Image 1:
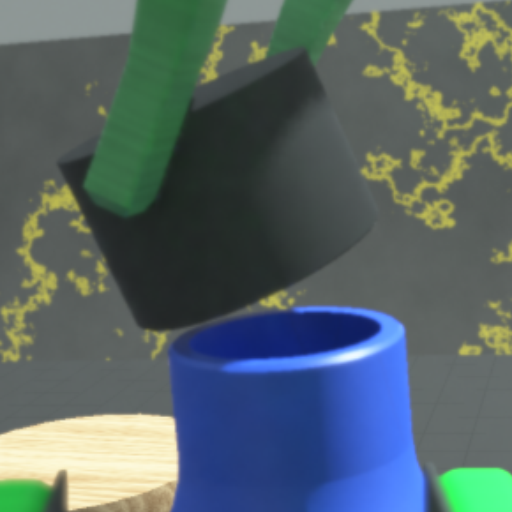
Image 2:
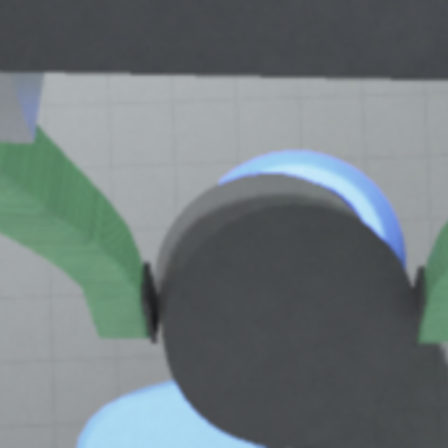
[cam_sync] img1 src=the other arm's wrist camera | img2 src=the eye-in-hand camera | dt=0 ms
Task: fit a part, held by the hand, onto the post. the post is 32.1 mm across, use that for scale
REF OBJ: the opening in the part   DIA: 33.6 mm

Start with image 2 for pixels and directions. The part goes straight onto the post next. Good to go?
Not yet. Swing the part's back end 10.1° left and 17.4° up in the image, pivoting on its lower end. Shift the part 5.2 mm right and 5.0 mm up in the image. Then slide it straight on.
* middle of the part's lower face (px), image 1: (258, 264)
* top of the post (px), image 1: (285, 333)
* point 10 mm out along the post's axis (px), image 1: (279, 261)
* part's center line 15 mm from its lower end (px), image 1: (213, 169)
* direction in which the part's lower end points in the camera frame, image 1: [0.41, 0.90, 0.17]
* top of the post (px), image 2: (297, 254)
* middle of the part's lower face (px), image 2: (266, 281)
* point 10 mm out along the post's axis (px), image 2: (297, 251)
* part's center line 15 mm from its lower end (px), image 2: (281, 308)
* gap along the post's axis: 8.6 mm
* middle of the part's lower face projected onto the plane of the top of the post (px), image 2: (267, 282)
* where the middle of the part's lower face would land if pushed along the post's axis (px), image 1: (263, 324)
